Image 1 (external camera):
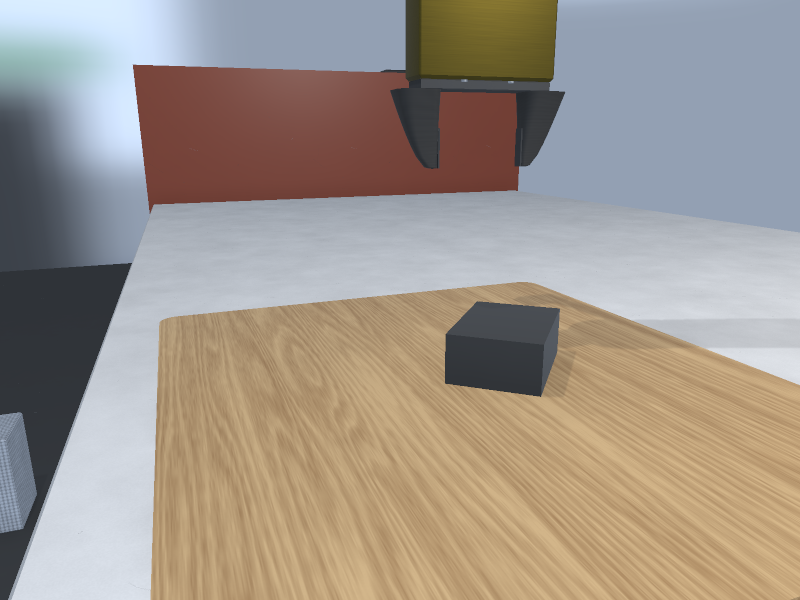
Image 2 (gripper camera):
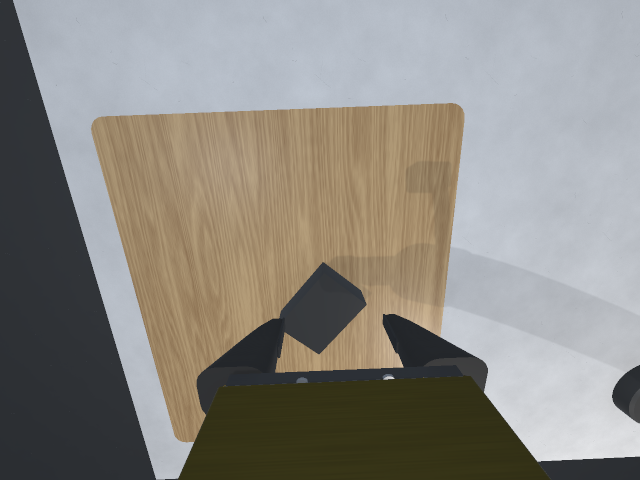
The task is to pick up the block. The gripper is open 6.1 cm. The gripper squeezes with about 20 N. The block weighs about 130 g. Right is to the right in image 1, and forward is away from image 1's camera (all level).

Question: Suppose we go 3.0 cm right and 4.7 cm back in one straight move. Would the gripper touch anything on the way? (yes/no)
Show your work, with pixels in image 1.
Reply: Path of the gripper's tip: (478, 167) to (536, 170)
Height above the table: 12.5 cm to 12.5 cm
Nothing is in the way.
Answer: no
